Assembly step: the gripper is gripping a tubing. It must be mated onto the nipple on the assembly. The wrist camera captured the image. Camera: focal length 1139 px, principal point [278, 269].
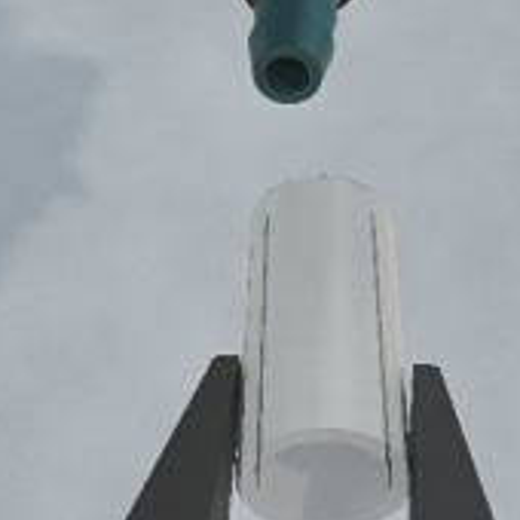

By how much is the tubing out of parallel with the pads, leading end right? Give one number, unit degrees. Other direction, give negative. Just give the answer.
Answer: -4
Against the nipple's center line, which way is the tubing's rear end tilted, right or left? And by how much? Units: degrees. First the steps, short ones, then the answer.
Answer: Leading end at [320, 228]
20 mm back along its center line: [322, 388]
If it were straight, that would be at [305, 388]
The difference has a component of 16.8 px right
At about 11.95 px/mm, that's 16.8 / 11.95 = 1.4 mm
Its rear end leans asin(1.4 / 20) = 4° that way, so its leading end points left
So: right, 4 degrees
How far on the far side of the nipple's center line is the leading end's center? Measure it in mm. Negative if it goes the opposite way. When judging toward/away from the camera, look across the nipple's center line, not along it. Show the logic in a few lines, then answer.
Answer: Leading end at [320, 228], nipple at [287, 75]
Gap along the axis ≈ 25.6 mm
Pushed straight on, it lands at [334, 76]
Its miss has a component of 4.9 px toward the camera
Scale that way ≈ 7.41 px/mm
Offset = 4.9 / 7.41 = 0.7 mm
So: -0.7
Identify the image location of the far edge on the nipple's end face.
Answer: [284, 104]
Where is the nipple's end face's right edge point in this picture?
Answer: [321, 79]
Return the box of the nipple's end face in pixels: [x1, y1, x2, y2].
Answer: [252, 45, 321, 104]
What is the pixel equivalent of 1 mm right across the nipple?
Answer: 8.9
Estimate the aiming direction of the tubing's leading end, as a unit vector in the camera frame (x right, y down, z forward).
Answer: [0.02, -0.69, 0.72]
